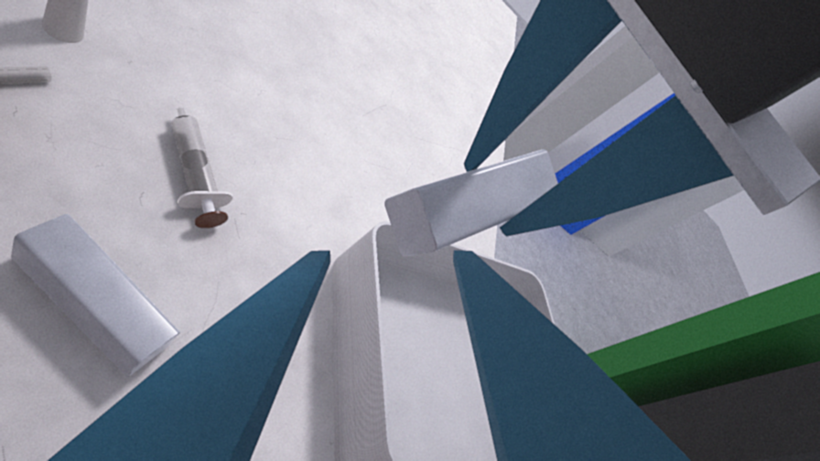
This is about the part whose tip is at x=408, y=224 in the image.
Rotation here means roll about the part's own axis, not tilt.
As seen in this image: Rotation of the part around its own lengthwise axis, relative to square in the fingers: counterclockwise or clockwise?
Clockwise
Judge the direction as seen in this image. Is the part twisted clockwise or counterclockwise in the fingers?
Clockwise
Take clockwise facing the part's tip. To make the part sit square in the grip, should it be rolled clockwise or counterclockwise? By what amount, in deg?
Counterclockwise, 17°
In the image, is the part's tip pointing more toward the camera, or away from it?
Toward
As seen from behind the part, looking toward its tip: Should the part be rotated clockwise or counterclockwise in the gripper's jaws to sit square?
Clockwise
